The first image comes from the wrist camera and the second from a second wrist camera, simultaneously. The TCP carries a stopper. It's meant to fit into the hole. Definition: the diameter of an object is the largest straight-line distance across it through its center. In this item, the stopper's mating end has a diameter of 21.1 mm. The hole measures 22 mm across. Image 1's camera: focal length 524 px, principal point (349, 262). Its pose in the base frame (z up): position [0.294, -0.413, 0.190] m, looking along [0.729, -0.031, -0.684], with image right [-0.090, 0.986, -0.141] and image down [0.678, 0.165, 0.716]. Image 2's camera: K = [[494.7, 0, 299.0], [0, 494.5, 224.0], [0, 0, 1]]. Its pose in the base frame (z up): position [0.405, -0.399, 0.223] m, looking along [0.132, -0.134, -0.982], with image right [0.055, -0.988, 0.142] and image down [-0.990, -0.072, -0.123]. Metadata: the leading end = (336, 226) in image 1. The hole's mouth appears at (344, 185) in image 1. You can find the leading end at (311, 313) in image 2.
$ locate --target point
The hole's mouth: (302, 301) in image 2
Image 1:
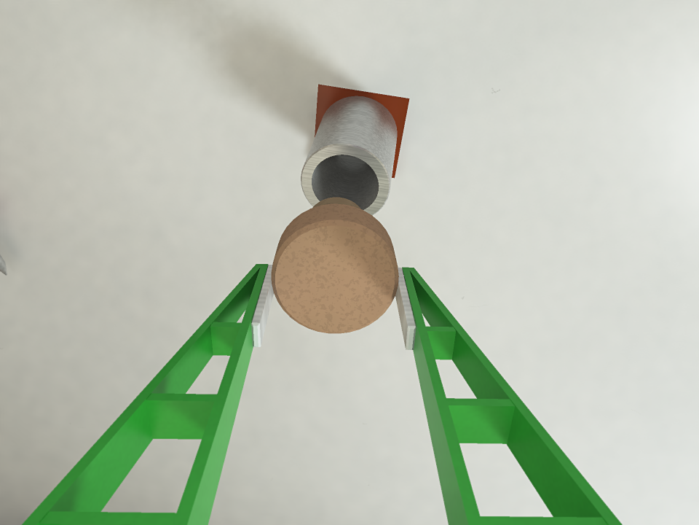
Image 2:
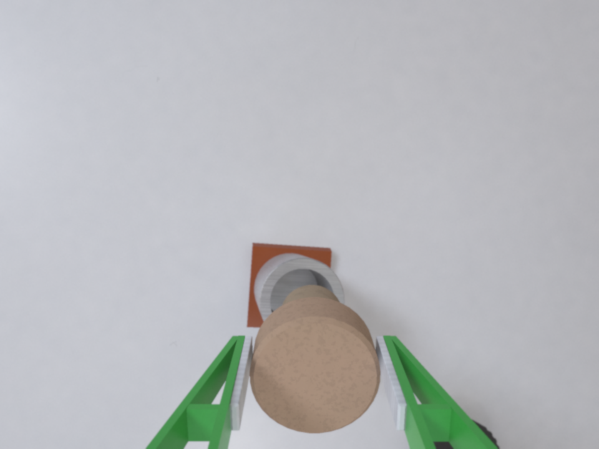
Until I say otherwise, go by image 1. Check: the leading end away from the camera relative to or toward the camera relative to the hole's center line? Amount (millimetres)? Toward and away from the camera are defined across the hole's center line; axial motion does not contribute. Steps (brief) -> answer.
Leading end at (336, 226), hole at (344, 185)
Gap along the axis ≈ 23.2 mm
Pushed straight in, it lands at (347, 184)
Its miss has a component of 1.5 px toward the camera
Scale that way ≈ 2.64 px/mm
Offset = 1.5 / 2.64 = 0.6 mm
So: toward, 0.6 mm
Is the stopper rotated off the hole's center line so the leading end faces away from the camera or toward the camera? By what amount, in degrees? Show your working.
Leading end at (336, 226)
30 mm back along its center line: (335, 272)
If it were straight, that would be at (318, 298)
The difference has a component of 25.4 px toward the camera
At about 3.0 px/mm, that's 25.4 / 3.0 = 8.5 mm
Its tail end leans asin(8.5 / 30) = 16° that way, so its leading end points away from the camera
So: away, 16 degrees
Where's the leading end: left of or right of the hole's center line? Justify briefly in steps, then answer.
Leading end at (336, 226), hole at (344, 185)
Gap along the axis ≈ 23.2 mm
Pushed straight in, it lands at (347, 184)
Its miss has a component of 1.9 px right
Scale that way ≈ 3.1 px/mm
Offset = 1.9 / 3.1 = 0.6 mm
So: right
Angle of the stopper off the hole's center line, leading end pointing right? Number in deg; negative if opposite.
-5
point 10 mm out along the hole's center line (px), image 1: (340, 202)
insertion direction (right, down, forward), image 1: [0.13, -0.64, 0.76]
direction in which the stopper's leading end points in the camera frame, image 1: [-0.01, -0.43, 0.91]
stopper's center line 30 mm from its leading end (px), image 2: (314, 368)
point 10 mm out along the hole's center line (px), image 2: (307, 305)
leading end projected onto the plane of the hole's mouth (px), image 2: (300, 302)
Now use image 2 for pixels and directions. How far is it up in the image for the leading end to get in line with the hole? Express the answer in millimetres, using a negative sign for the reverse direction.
0.4
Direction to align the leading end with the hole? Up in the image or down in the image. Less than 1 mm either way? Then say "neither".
neither
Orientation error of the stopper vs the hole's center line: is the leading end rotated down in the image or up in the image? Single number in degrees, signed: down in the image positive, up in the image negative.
-15
